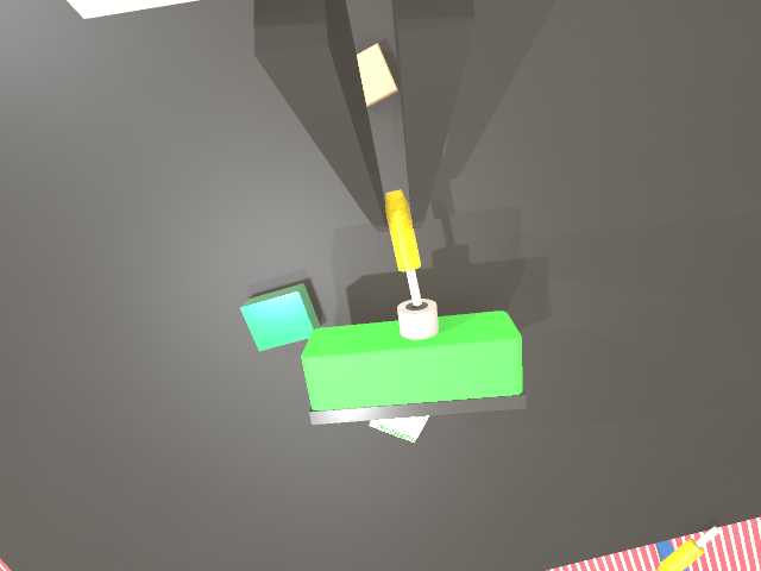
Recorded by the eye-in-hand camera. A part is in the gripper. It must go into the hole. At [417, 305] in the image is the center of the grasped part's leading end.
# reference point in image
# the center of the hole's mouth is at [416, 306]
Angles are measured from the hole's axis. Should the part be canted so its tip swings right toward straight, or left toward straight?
Left
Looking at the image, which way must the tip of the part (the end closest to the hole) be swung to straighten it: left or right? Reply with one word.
left
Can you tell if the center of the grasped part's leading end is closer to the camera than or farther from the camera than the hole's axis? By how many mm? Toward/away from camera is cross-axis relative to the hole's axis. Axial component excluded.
0 mm
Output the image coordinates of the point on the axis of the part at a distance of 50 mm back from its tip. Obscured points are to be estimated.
[394, 195]
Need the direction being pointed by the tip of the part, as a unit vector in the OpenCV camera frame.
[0.22, 0.94, 0.27]
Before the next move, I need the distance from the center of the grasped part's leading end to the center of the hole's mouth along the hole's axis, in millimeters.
0 mm
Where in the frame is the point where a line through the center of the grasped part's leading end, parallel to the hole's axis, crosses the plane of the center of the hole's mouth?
[418, 306]
